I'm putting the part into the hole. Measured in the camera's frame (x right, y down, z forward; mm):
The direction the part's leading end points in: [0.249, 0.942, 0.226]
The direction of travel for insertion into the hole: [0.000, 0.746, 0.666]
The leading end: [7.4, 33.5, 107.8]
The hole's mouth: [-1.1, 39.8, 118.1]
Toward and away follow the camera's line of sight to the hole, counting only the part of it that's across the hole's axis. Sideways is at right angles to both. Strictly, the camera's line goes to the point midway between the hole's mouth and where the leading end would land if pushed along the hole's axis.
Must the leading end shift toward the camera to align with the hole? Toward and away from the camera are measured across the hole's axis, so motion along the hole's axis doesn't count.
no
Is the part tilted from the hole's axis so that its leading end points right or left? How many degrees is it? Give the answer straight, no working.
16° right
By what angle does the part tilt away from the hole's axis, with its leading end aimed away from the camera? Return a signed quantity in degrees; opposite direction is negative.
-28
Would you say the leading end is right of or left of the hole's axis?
right
